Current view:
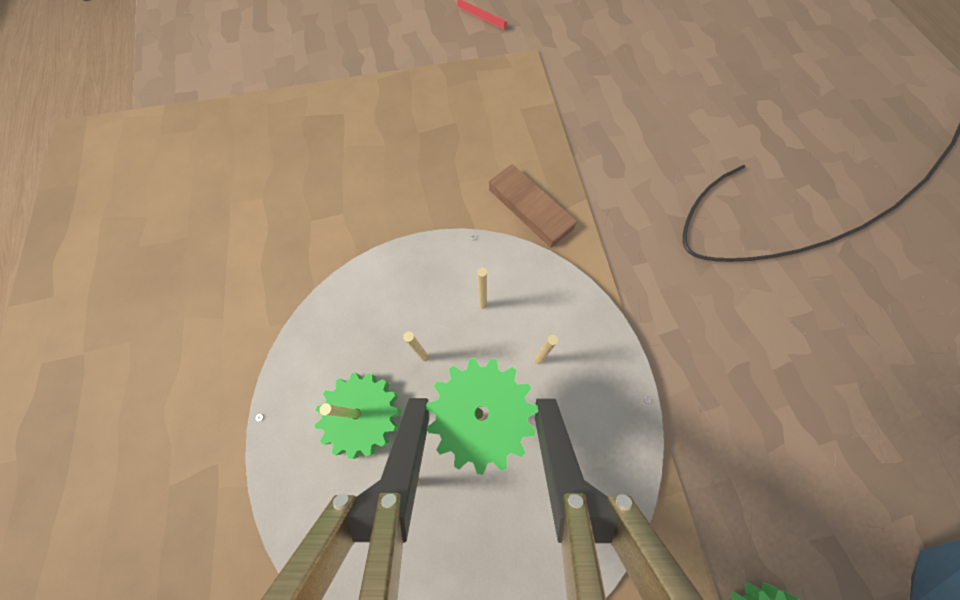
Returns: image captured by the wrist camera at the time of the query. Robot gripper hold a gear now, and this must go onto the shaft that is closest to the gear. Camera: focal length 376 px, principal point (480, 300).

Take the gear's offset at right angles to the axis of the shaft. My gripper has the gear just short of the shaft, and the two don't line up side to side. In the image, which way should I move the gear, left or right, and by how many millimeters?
Left, 2.0 mm
